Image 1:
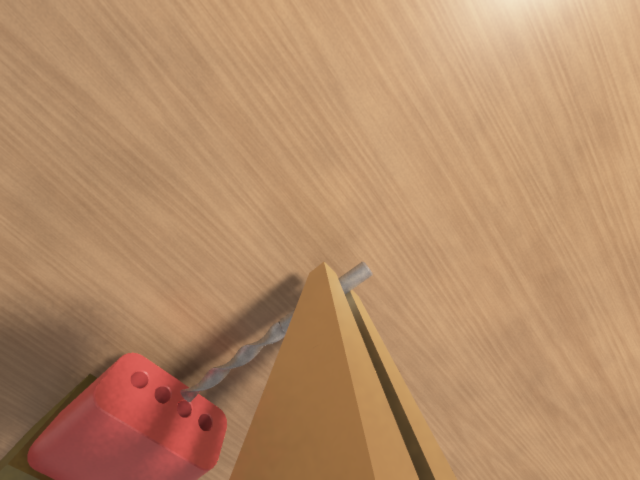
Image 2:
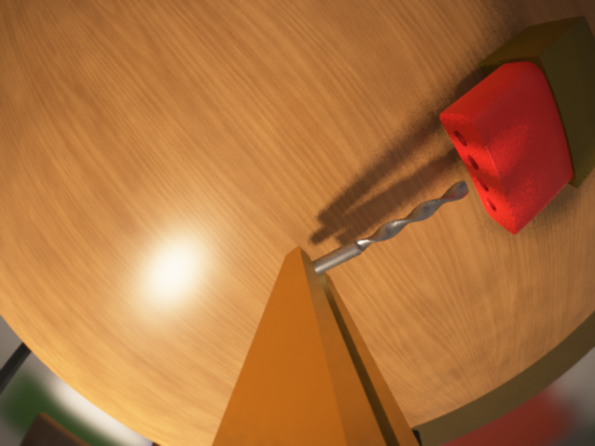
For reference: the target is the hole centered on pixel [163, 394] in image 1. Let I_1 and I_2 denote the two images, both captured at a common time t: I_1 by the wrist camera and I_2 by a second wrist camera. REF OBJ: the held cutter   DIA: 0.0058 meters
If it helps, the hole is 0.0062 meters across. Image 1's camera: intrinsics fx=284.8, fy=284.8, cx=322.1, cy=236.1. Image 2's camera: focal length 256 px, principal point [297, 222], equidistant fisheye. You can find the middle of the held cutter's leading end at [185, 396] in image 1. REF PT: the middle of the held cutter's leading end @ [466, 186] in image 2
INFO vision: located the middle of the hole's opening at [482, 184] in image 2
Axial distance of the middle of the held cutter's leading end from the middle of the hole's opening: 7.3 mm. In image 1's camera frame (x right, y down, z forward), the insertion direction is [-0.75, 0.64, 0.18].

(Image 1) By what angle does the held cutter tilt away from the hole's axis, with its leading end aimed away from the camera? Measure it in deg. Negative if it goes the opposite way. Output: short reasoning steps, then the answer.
If it were straight, the held cutter would be seen about 44° from end-on
It's seen about 50° from end-on
Its rear end leans 50 - 44 = 6° further from the camera, so its leading end points nearer to the camera
=> -6

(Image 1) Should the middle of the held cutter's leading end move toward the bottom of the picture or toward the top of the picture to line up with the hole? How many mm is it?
5.8 mm up
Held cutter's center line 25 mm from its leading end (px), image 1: [240, 357]
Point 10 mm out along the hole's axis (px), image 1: [181, 379]
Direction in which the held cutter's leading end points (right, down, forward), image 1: [-0.81, 0.59, 0.08]
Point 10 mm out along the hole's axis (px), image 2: [463, 200]
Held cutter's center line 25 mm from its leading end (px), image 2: [406, 220]
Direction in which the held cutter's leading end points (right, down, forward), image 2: [0.81, -0.47, -0.36]
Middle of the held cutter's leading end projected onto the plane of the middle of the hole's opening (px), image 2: [480, 174]
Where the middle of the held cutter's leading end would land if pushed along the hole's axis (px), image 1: [172, 406]

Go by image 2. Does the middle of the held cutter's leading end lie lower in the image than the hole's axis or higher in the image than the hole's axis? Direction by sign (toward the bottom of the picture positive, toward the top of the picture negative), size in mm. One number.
-3.2
